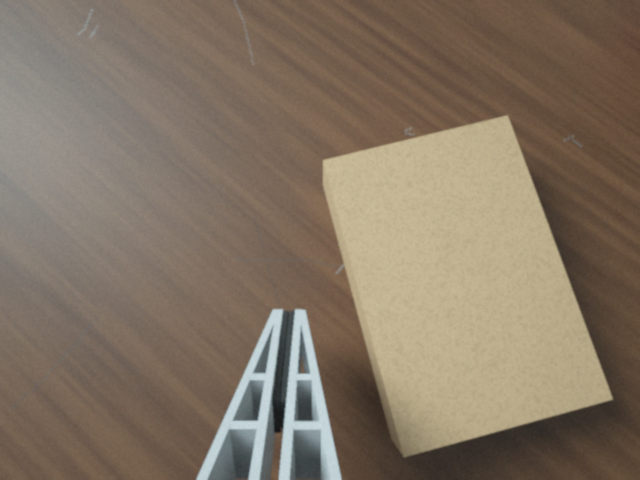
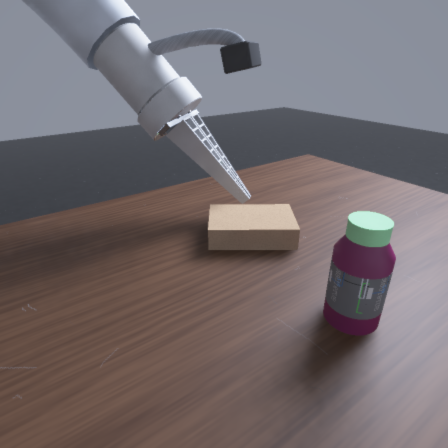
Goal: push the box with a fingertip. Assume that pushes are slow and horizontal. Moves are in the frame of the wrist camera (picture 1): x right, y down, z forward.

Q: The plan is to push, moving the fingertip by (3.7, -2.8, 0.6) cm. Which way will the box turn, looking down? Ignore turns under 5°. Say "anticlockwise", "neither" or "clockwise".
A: clockwise
